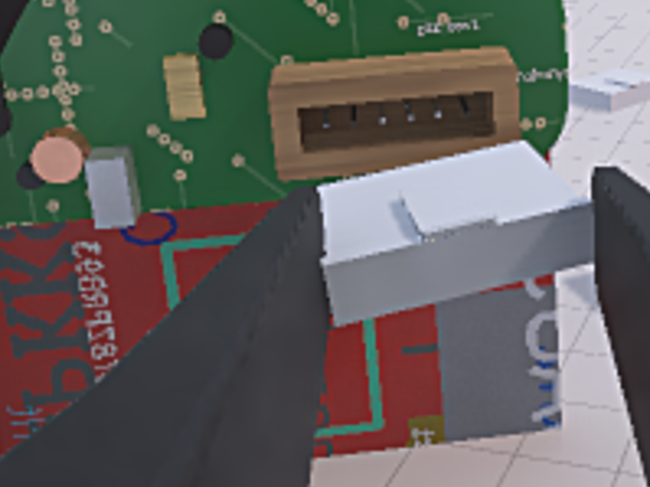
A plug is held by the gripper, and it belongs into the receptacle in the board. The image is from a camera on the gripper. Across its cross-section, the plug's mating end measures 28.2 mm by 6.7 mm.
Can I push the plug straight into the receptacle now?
Not yet. Tilt the plug's tail end 7 degrees left, pivoting on its leading end. Turn it 5 degrees clockwise, as seen from its tail end. Move the plug 1.6 mm left and 1.4 mm to the near side. Then slide it straight in.
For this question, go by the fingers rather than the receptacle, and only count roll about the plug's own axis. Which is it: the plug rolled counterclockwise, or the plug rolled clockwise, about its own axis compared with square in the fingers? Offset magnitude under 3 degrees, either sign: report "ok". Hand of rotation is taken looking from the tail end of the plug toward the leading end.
Counterclockwise
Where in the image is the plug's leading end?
(421, 187)
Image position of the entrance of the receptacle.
(397, 122)
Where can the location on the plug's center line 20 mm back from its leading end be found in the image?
(458, 250)
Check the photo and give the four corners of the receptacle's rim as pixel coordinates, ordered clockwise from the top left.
(297, 108), (492, 90), (494, 136), (302, 154)
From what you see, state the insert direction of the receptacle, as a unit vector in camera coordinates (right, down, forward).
[-0.12, -0.28, 0.95]
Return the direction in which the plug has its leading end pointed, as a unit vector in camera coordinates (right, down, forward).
[-0.24, -0.27, 0.93]
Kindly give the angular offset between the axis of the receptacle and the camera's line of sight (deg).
18 degrees
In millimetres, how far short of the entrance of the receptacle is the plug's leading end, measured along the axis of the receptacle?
24.2 mm
